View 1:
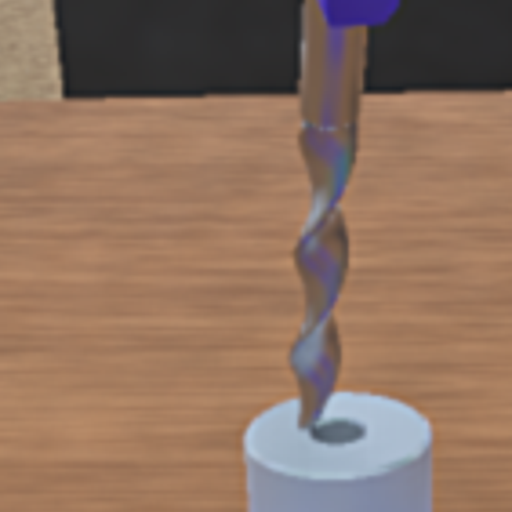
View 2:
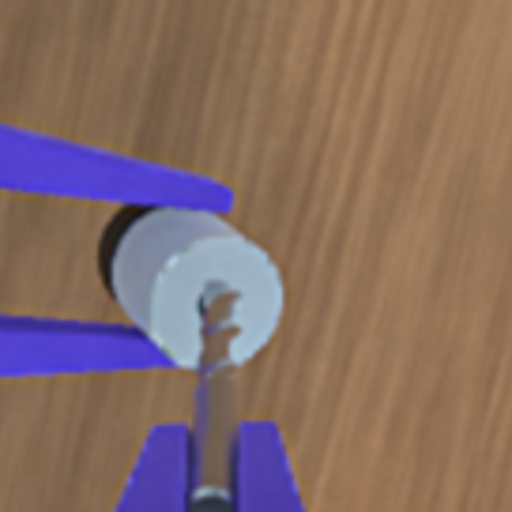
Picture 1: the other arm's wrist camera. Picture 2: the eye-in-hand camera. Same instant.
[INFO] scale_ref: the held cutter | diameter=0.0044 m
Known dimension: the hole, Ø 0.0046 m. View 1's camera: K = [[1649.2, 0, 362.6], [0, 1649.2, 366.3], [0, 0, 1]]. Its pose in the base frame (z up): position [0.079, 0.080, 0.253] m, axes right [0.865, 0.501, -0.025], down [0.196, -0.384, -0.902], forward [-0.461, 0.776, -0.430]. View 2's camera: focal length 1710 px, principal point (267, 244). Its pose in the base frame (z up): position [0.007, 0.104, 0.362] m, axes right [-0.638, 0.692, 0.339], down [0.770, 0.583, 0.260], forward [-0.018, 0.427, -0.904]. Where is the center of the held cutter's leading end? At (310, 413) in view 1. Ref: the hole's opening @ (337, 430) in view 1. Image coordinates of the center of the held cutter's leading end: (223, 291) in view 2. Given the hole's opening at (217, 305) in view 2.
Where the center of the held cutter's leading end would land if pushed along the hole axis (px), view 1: (311, 434)
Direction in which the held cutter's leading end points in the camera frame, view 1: [-0.07, 0.71, 0.70]
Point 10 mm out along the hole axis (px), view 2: (248, 332)
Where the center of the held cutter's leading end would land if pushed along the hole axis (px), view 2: (217, 286)
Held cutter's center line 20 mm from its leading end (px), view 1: (322, 232)
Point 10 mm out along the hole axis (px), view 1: (333, 323)
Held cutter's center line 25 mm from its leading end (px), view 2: (218, 372)
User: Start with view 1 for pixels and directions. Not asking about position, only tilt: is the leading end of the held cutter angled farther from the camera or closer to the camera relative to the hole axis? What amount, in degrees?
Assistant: 20 degrees farther
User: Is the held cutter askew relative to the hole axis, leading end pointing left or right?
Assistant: Left
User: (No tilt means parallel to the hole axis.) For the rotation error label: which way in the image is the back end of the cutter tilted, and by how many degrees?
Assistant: Right, 4°
